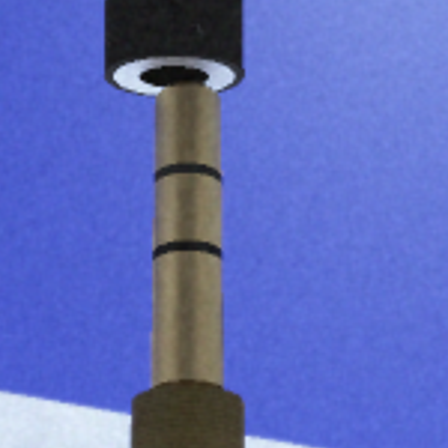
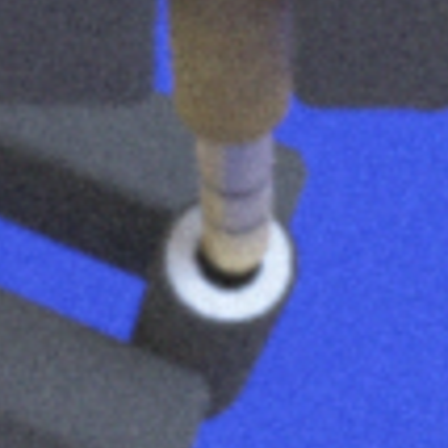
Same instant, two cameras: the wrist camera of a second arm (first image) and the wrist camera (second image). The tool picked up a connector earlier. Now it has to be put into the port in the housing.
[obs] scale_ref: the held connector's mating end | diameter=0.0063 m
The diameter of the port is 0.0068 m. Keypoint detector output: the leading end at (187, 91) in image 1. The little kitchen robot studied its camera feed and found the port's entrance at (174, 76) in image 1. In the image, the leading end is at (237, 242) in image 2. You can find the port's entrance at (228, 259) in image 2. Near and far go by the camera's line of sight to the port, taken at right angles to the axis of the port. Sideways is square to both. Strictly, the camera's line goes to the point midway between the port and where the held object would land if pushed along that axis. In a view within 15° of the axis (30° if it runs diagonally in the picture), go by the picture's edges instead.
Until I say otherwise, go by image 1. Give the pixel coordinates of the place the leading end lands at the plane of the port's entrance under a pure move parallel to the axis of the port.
(187, 77)

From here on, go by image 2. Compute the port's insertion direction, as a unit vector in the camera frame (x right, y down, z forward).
[-0.14, 0.41, 0.90]

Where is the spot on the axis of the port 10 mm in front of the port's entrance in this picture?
(243, 221)

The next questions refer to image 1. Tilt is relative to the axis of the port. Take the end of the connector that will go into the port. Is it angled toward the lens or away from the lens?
Away from the lens

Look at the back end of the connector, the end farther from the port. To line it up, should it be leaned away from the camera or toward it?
Away

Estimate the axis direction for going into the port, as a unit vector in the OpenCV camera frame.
[0.00, -0.92, 0.40]

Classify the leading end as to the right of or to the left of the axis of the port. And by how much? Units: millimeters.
1 mm right

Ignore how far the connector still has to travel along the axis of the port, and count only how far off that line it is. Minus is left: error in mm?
1 mm

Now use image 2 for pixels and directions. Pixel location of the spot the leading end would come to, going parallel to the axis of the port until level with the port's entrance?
(235, 247)

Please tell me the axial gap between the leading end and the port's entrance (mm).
1

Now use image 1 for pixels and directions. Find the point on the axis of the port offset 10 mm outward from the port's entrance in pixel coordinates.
(173, 178)

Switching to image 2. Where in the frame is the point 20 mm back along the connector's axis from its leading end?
(234, 147)

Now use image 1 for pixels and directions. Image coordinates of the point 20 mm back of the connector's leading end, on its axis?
(187, 290)

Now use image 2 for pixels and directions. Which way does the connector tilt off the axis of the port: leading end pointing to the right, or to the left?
Right

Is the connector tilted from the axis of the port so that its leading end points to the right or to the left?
Right
